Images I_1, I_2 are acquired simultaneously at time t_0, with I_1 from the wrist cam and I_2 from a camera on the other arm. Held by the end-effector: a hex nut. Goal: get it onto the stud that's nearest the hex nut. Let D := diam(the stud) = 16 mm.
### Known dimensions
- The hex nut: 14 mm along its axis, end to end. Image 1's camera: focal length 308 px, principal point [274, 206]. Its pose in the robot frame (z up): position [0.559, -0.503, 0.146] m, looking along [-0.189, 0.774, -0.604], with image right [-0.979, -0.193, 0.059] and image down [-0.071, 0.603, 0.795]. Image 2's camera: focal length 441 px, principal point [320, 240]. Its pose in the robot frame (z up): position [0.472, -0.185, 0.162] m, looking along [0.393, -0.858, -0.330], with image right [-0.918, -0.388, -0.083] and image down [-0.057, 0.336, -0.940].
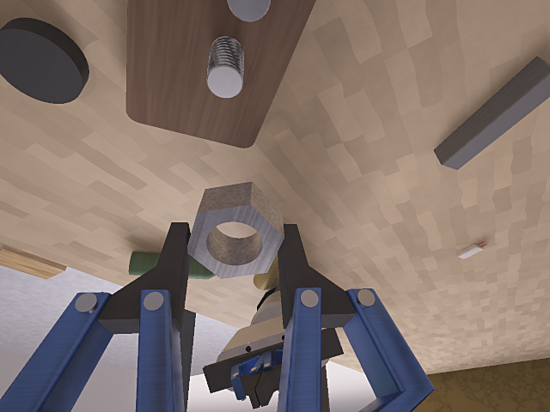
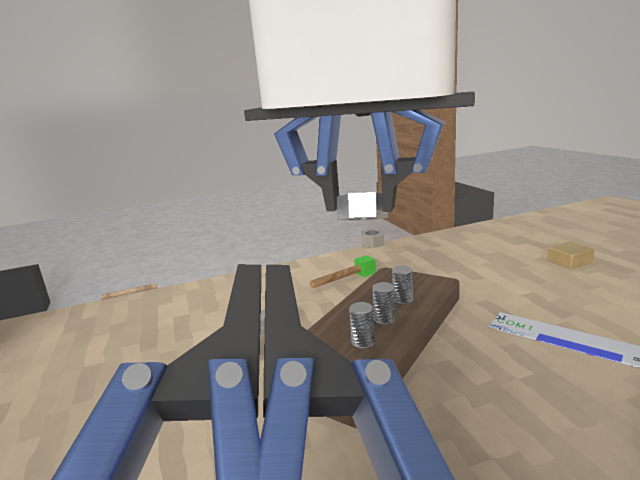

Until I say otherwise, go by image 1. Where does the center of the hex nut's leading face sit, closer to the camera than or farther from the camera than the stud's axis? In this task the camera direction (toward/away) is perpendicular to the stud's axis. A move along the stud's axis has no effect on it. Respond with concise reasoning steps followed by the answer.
Image 1: leading end at [238, 218], stud at [224, 83]
Image 2: leading end at [362, 218], stud at [360, 307]
Let g be the gap along the axis, d the offset away from image 1's camera, and s the offset to the right in image 1
s ≈ 6.9 mm
In image 1 it looks 40.9 mm out along the axis: 0.52 g + 0.85 d - 0.04 s = 40.9
In image 2 it looks 50.9 mm out along the axis: 0.88 g - 0.45 d - 0.14 s = 50.9
Solving: g = 63.8 mm, d = 9.4 mm
Answer: farther
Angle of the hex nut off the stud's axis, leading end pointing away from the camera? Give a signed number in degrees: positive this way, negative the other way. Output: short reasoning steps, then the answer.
If it were straight, the hex nut would be seen about 55° from end-on
It's seen about 35° from end-on
Its rear end leans 55 - 35 = 20° closer to the camera, so its leading end points farther from the camera
Answer: 20
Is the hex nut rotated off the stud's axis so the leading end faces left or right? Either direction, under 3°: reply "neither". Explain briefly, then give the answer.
Leading end at [238, 218]
10 mm back along its center line: [235, 237]
If it were straight, that would be at [237, 244]
The difference has a component of 2.6 px left
At about 3.28 px/mm, that's 2.6 / 3.28 = 0.8 mm
Its rear end leans asin(0.8 / 10) = 5° that way, so its leading end points right
Answer: right
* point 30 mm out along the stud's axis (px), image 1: [221, 128]
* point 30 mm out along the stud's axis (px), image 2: [358, 265]
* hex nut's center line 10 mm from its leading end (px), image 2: [361, 201]
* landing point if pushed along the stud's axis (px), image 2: [367, 315]
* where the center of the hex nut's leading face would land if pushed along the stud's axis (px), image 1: [239, 103]
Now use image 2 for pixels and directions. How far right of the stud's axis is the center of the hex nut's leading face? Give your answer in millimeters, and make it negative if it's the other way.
4.0
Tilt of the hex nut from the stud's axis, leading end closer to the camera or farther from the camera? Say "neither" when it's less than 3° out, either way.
closer
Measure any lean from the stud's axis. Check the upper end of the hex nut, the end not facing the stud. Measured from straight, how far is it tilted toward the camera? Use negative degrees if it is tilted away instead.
-21°
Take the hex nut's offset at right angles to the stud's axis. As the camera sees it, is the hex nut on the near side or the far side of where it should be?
the near side
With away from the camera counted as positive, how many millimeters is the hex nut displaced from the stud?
-11.1 mm
